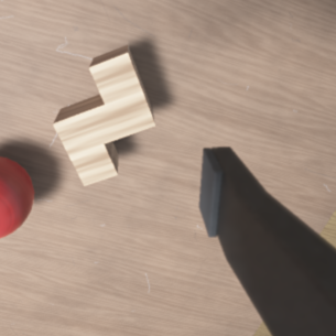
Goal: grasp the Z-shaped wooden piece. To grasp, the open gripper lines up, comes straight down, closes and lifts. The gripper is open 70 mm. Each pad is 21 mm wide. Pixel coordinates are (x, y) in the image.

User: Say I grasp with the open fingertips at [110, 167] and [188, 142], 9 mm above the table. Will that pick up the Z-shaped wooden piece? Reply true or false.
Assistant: false
